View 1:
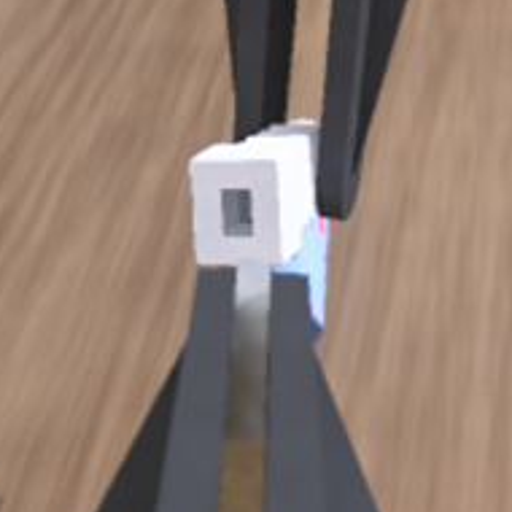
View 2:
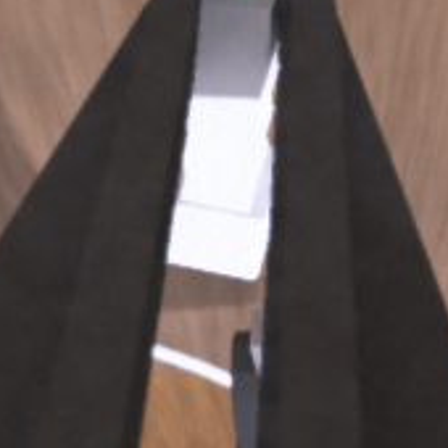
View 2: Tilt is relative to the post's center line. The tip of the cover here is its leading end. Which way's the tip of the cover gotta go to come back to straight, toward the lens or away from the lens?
Away
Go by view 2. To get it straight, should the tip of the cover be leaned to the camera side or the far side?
Lean it 6° to the far side.
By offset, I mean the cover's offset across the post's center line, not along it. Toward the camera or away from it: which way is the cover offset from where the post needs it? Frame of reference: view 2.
Away
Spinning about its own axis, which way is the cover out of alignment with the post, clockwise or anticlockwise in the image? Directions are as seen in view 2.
It's out clockwise.
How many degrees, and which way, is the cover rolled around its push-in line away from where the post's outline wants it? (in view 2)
8° clockwise.
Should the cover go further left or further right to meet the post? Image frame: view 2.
right
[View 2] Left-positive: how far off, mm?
2.7 mm
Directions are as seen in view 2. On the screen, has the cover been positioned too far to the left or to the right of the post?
It has been positioned too far to the left.
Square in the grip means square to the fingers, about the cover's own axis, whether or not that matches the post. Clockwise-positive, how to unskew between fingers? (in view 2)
-8°
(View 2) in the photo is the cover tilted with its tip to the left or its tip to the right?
left
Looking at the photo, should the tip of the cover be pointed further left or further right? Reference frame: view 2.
It should be pointed further right.
